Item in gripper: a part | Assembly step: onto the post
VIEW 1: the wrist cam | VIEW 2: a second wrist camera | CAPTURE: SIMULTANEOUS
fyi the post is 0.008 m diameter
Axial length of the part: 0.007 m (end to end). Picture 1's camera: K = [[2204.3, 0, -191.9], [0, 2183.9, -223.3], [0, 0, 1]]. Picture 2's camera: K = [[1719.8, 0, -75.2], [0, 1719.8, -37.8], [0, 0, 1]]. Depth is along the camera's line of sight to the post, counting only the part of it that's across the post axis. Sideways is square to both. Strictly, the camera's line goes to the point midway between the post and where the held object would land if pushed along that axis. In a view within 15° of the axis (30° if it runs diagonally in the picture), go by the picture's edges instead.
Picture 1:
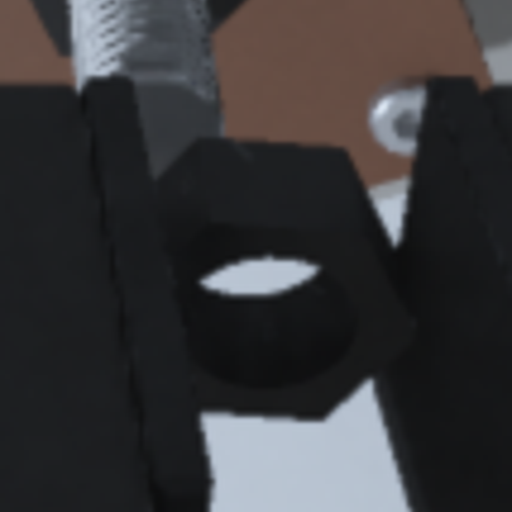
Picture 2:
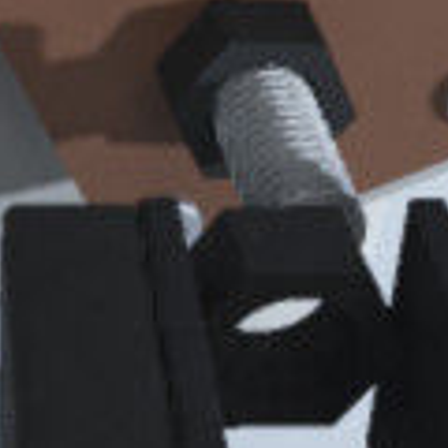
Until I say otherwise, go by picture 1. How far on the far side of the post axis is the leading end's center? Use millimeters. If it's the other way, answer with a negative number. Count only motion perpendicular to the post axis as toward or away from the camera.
2.4
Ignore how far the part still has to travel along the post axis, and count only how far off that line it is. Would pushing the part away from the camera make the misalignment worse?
Yes
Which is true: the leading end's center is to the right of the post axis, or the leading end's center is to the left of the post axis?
right
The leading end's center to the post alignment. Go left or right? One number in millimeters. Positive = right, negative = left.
-4.5
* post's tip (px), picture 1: (152, 134)
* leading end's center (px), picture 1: (252, 232)
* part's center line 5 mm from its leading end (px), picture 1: (263, 299)
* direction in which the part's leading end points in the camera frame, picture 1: [0.06, -0.50, 0.86]
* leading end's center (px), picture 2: (266, 280)
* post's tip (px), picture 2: (313, 237)
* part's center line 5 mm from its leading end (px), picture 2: (284, 333)
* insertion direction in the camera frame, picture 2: [-0.06, -0.51, 0.86]
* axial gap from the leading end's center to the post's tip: 5.9 mm
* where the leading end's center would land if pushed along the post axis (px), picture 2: (246, 223)
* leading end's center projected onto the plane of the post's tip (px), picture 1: (240, 159)
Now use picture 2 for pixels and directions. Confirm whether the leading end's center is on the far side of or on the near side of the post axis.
near side
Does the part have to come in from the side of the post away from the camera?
No
